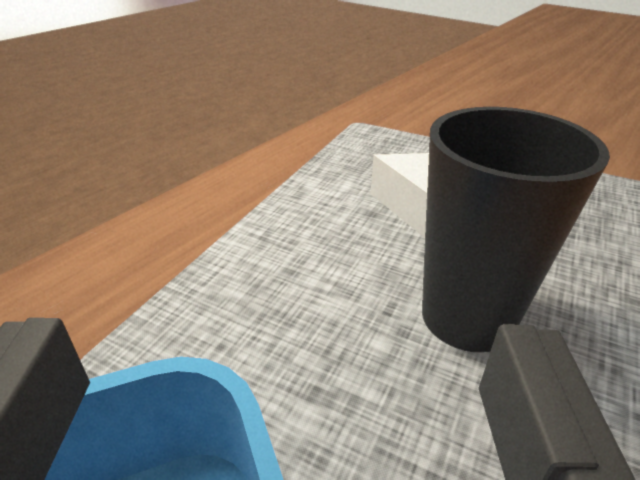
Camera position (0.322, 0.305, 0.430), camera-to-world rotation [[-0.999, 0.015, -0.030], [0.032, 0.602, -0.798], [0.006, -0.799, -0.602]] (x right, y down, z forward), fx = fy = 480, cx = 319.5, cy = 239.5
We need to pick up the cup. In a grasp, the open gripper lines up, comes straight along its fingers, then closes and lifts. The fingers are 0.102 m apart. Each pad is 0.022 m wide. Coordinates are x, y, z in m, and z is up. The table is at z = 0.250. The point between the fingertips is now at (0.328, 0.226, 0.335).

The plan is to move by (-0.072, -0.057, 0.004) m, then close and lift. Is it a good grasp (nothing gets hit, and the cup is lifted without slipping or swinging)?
No.

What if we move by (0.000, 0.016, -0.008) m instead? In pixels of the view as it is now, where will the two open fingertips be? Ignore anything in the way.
(63, 427) and (501, 434)

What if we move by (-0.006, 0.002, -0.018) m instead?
(116, 402) and (497, 408)
